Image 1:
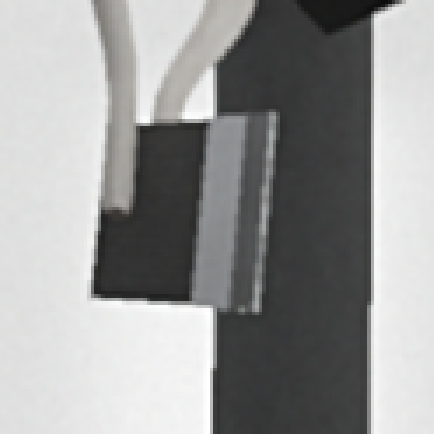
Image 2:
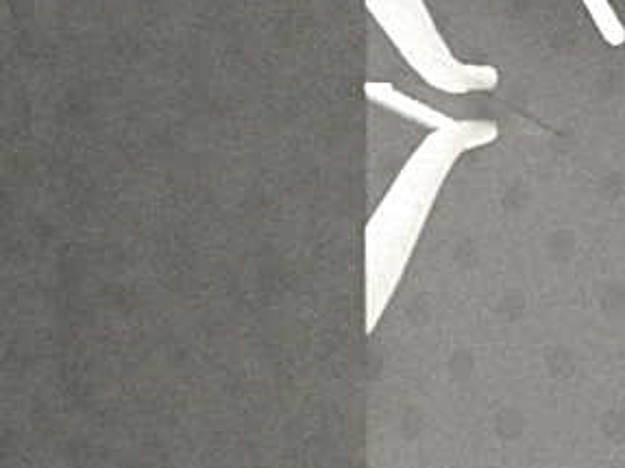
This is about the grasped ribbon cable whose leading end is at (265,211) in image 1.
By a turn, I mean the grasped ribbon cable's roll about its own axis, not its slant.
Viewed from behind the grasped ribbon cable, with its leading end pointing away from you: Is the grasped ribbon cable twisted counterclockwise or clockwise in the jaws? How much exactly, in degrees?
20 deg clockwise

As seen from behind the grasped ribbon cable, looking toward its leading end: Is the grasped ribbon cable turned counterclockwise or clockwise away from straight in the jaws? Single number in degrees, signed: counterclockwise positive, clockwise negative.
-20

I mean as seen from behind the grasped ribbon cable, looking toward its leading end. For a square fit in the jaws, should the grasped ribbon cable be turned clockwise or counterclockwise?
counterclockwise
